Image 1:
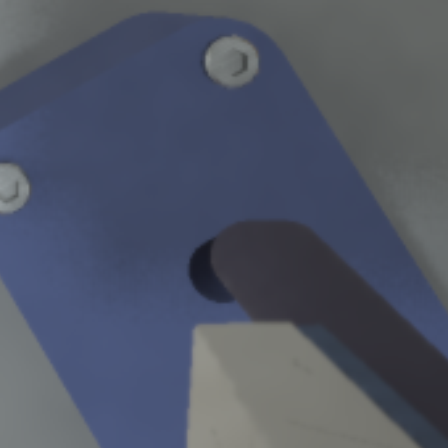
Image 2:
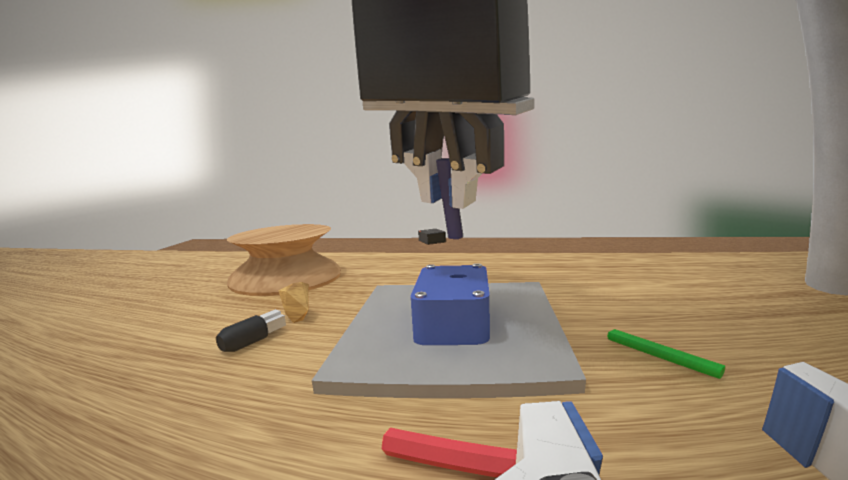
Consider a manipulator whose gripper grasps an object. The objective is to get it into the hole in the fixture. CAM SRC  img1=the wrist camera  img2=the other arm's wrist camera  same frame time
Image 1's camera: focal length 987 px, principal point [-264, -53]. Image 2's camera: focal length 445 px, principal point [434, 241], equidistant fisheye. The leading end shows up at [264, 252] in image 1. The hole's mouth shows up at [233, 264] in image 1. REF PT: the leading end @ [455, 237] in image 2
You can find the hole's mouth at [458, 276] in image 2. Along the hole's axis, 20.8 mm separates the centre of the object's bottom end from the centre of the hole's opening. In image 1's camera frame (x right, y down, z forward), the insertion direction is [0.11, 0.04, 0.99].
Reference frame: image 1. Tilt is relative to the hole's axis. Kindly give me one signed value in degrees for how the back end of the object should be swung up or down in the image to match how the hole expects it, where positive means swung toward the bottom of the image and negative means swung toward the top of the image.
-12°
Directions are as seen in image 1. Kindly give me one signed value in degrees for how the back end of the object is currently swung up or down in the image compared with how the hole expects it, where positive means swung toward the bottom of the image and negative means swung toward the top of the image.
+12°
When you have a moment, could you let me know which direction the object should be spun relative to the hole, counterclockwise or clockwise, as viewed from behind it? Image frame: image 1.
Counterclockwise
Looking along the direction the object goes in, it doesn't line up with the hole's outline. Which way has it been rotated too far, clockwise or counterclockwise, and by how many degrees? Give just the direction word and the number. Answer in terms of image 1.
clockwise 30
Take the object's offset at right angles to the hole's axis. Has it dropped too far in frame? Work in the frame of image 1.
No
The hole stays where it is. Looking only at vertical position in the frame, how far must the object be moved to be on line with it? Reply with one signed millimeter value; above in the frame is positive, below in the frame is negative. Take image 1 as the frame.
-7 mm
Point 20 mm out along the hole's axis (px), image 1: [321, 327]
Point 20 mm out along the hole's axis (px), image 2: [457, 241]
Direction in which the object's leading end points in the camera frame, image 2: [0.15, 0.92, 0.36]
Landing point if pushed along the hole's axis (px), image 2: [457, 272]
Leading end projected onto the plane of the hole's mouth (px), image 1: [185, 201]
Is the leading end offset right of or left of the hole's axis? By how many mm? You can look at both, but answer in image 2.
Left, 1 mm
